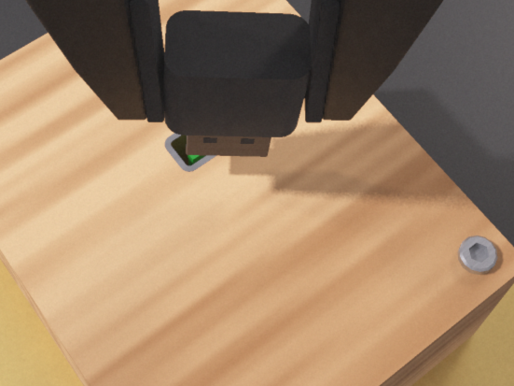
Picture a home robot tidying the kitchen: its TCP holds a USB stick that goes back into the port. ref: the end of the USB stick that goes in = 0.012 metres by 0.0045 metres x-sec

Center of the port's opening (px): (211, 133)
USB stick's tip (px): (227, 142)
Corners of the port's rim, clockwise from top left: (169, 143), (234, 100), (254, 124), (188, 167)
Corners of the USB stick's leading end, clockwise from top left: (186, 127), (267, 129), (267, 157), (186, 155)
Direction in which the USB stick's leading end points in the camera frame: [-0.08, 0.46, 0.88]
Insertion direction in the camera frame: [-0.03, 0.50, 0.87]
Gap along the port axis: 6.8 mm
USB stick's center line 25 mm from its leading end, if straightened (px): (226, 53)
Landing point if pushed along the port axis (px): (227, 162)
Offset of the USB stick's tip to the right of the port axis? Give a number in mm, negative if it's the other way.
2.3
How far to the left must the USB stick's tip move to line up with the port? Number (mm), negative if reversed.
2.3
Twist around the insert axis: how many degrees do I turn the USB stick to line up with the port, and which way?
37°, counterclockwise
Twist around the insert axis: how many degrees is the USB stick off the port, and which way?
37°, clockwise
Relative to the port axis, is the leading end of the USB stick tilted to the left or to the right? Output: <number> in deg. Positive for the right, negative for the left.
-3
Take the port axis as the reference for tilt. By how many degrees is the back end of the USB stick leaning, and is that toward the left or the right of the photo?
3°, toward the right.
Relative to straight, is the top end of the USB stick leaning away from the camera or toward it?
It leans 2 degrees toward the camera.
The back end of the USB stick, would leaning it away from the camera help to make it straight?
Yes
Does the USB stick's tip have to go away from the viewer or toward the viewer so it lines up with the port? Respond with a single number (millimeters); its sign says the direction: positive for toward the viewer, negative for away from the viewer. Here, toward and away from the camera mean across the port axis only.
-5.0
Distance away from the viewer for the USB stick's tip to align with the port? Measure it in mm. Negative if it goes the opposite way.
5.0
